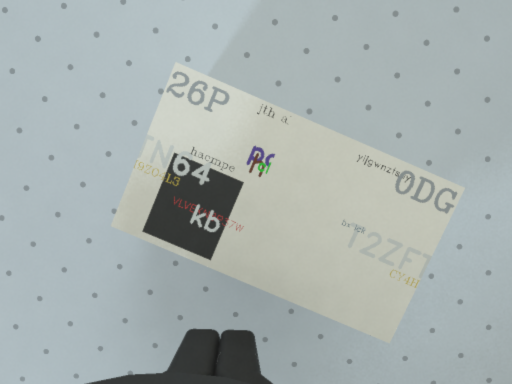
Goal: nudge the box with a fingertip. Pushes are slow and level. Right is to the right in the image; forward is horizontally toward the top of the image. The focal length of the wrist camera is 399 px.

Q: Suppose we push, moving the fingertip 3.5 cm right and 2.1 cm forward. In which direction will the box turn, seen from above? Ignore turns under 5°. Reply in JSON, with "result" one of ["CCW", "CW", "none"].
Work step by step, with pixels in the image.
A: The push goes from (220, 350) to (351, 275).
In the image, it goes mostly right.
The center of mass is at (282, 198).
The push's line passes below the center of mass.
Pushing right, below the center of mass, turns it counterclockwise.
Answer: {"result": "CCW"}
